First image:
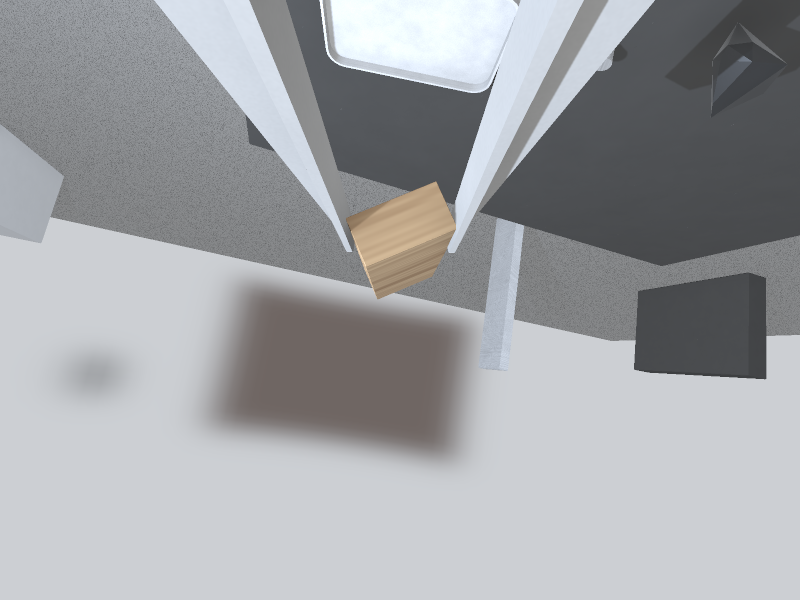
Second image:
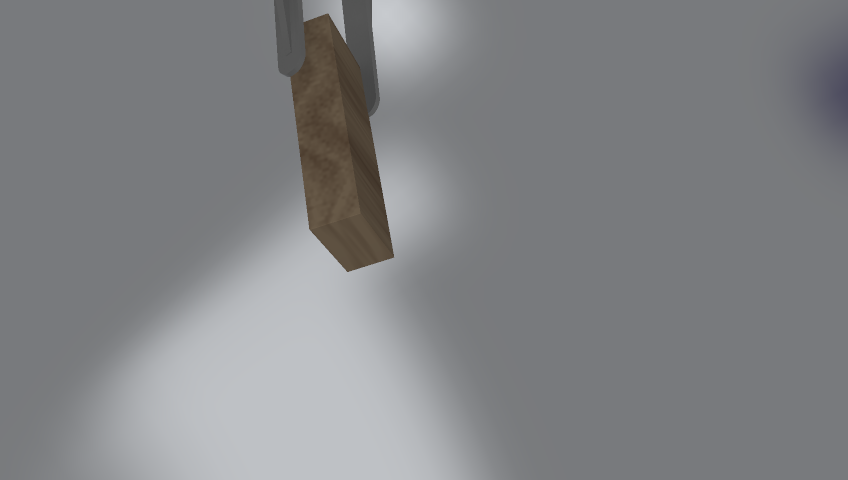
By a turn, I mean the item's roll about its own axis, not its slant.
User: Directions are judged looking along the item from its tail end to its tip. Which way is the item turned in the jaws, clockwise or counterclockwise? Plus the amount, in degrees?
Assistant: counterclockwise, 24°
